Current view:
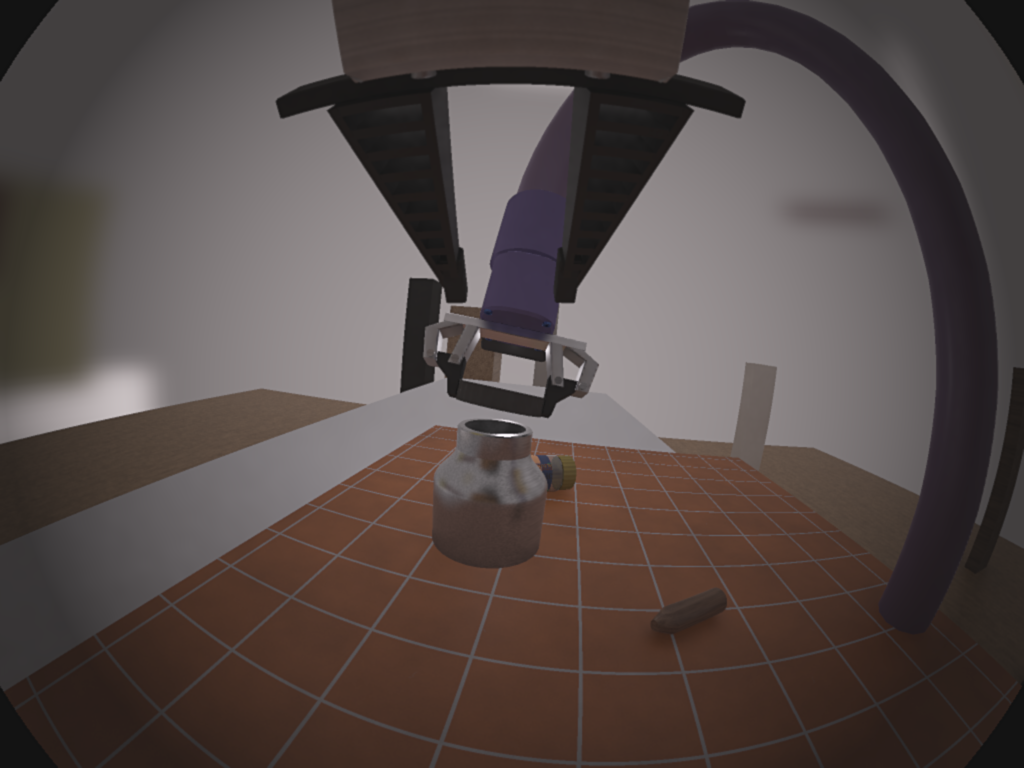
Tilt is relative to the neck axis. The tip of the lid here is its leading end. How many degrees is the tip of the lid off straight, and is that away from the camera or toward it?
8°, toward the camera

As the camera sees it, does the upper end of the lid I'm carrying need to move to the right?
No
